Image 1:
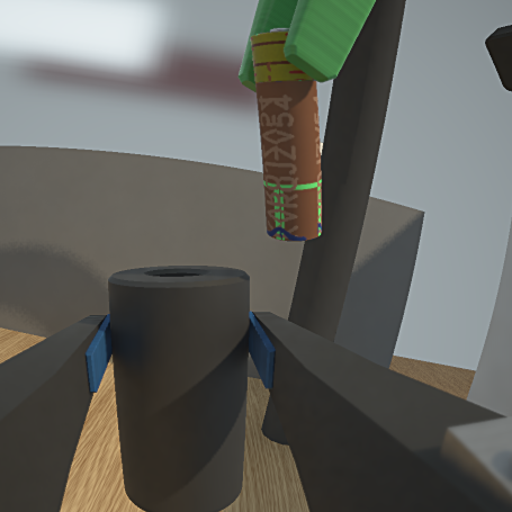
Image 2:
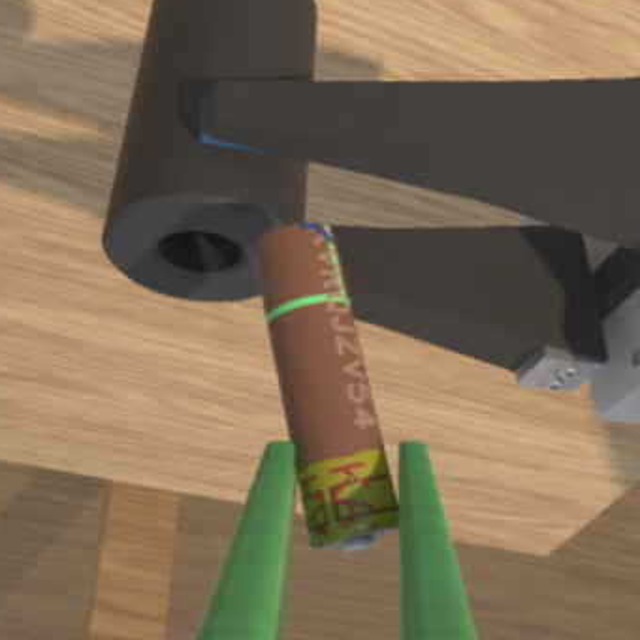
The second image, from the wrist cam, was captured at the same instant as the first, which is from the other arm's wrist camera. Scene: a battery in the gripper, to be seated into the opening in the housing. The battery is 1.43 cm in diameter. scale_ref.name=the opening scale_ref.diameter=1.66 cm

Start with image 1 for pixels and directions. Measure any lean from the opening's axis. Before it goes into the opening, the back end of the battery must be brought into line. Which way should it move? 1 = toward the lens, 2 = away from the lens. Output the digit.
2
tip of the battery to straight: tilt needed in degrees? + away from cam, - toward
-18°
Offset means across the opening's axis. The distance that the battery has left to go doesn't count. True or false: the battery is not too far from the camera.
True
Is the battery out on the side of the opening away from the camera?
No
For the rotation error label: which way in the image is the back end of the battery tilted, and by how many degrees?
Left, 4°
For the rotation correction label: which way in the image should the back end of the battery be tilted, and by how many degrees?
Right, 4°
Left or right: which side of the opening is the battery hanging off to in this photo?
right
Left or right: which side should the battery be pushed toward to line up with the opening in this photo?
left
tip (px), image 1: (294, 232)
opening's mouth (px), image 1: (177, 272)
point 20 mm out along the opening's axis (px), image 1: (176, 201)
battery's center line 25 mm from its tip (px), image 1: (290, 136)
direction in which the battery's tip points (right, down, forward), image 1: [0.12, 0.84, 0.52]
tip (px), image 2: (292, 238)
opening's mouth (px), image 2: (199, 257)
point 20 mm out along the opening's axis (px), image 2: (187, 347)
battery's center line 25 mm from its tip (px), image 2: (322, 378)
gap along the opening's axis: 12 mm
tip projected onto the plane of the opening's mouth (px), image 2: (296, 184)
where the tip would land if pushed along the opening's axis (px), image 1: (293, 276)
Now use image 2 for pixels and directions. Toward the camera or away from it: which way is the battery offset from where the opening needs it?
Toward
